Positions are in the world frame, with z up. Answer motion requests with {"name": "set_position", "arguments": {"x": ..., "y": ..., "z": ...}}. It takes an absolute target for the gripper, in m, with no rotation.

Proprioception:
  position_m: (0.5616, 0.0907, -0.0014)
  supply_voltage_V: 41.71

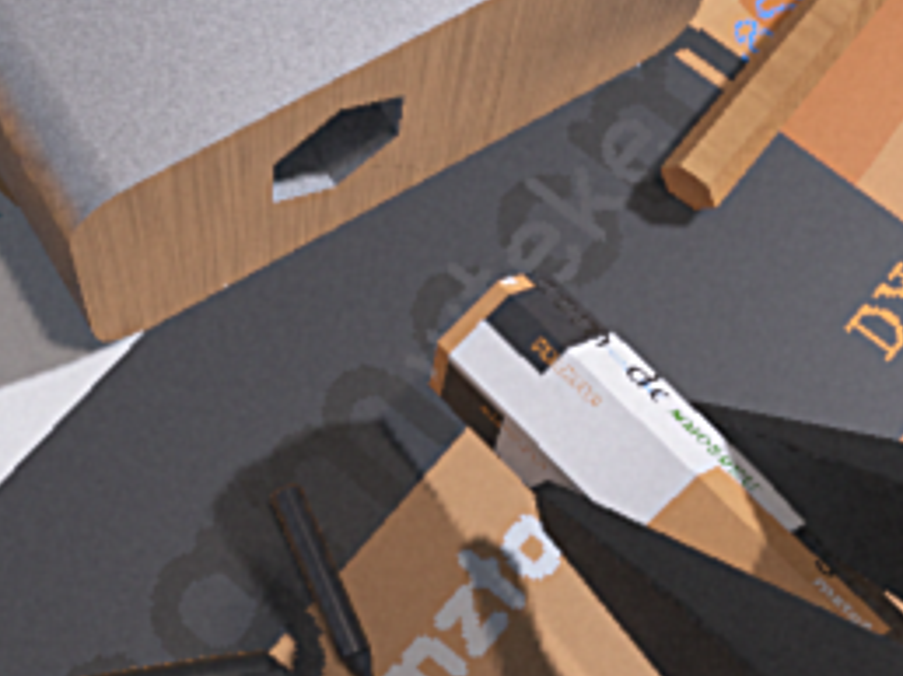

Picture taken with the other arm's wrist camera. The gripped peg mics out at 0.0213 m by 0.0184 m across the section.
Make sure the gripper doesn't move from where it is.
{"name": "set_position", "arguments": {"x": 0.5616, "y": 0.0907, "z": -0.0014}}
